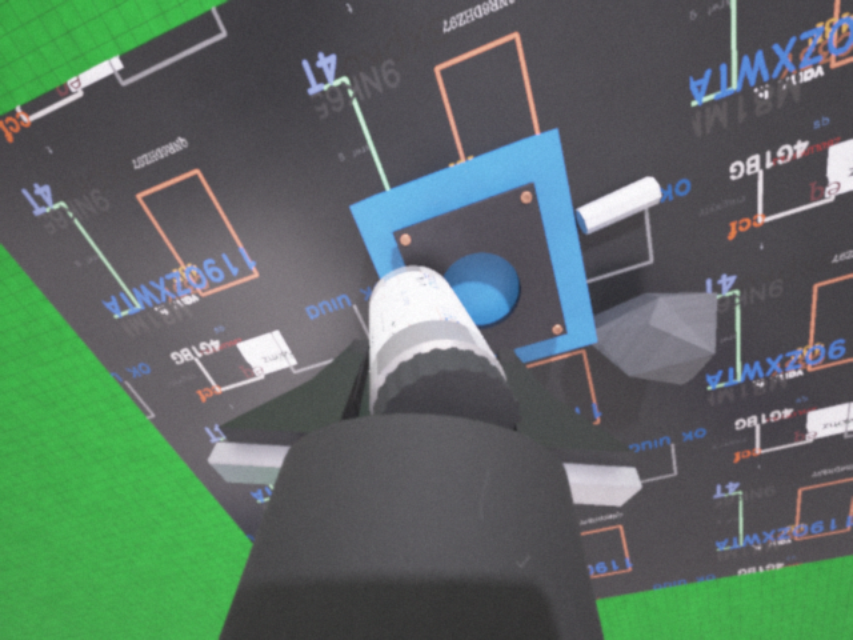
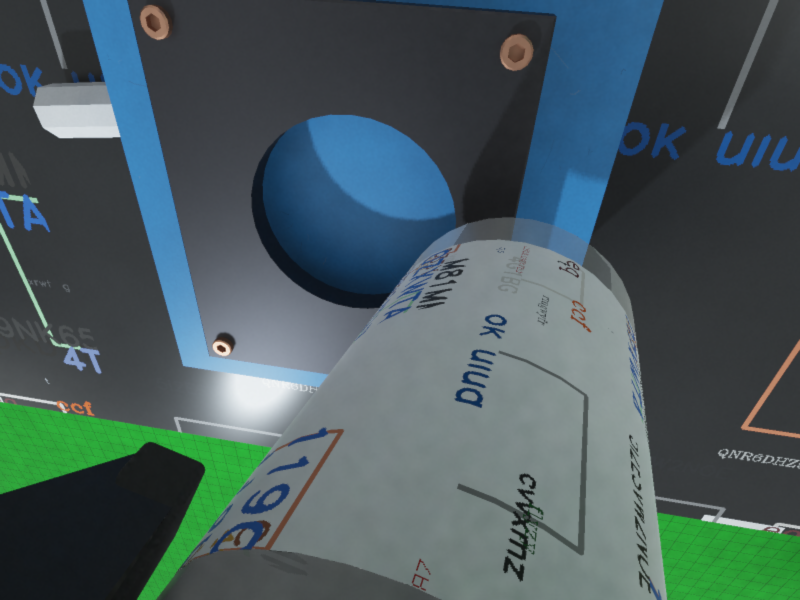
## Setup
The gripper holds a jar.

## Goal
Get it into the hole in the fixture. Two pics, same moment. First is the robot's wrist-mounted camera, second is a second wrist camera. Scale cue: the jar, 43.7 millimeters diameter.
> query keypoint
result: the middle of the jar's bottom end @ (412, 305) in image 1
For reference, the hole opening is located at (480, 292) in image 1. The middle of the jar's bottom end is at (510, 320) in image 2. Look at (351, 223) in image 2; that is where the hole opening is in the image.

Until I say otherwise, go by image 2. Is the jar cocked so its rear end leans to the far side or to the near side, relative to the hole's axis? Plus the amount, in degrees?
near side, 3°
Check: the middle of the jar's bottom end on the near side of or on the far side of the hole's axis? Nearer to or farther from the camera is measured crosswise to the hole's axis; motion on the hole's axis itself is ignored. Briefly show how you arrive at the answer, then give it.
Image 2: leading end at (510, 320), hole at (351, 223)
Image 1: leading end at (412, 305), hole at (480, 292)
Let g be the gap along the axis, d the offset away from image 2's camera, and s the offset to the right in image 2
s ≈ 36.4 mm
In image 2 it looks 0.6 mm out along the axis: 0.49 g + 0.82 d - 0.3 s = 0.6
In image 1 it looks -3.1 mm out along the axis: 0.35 g - 0.94 d - 0.07 s = -3.1
Solving: g = 13.9 mm, d = 5.8 mm
Answer: far side
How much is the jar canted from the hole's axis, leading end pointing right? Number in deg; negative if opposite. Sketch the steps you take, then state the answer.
Leading end at (510, 320)
50 mm back along its center line: (444, 543)
If it were straight, that would be at (520, 581)
The difference has a component of 83.9 px left
At about 8.94 px/mm, that's 83.9 / 8.94 = 9.4 mm
Its rear end leans asin(9.4 / 50) = 11° that way, so its leading end points right
Answer: 11
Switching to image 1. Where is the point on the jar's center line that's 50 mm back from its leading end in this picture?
(425, 351)
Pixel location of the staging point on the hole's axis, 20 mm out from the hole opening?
(483, 306)
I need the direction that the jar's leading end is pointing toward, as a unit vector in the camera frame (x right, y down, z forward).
[-0.17, -0.40, 0.90]
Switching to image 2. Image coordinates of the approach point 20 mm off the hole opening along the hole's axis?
(324, 269)
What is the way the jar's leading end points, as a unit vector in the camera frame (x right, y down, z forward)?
[0.33, -0.47, 0.82]
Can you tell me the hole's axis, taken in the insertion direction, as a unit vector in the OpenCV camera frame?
[0.16, -0.56, 0.81]
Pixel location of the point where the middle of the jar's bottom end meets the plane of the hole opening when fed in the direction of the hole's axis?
(509, 282)
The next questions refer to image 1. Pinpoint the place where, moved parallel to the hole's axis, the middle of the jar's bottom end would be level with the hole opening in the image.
(414, 296)
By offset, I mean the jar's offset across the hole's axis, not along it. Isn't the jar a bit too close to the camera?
No
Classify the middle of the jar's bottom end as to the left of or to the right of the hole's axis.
left
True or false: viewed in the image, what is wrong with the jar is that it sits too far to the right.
False
